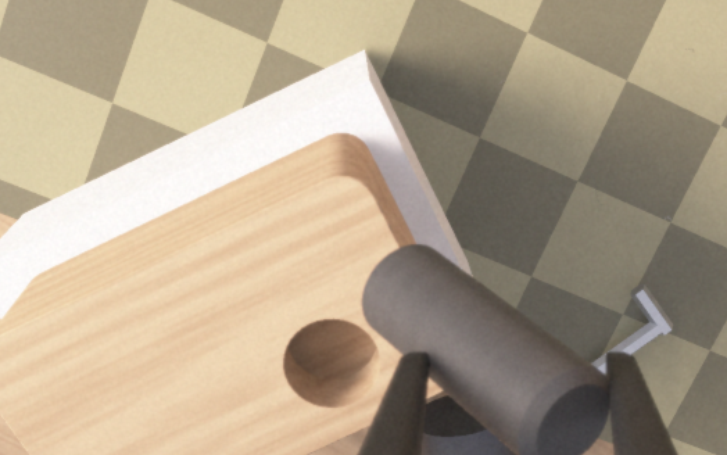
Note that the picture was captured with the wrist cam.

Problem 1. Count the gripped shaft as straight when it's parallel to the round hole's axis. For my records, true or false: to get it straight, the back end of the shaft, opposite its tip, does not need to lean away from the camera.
True

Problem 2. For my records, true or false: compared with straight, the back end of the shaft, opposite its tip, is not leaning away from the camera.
False

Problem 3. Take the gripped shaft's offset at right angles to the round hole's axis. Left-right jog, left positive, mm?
13.6 mm

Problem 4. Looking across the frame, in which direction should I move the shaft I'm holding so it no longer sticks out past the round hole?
To the left.

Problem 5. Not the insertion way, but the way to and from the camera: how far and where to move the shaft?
20.3 mm farther from the camera

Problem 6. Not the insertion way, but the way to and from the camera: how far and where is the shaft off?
20.3 mm too close to the camera

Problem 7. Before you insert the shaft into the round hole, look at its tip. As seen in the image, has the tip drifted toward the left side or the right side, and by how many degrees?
The left side, 28.2 degrees

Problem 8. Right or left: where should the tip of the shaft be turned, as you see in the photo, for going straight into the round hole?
right
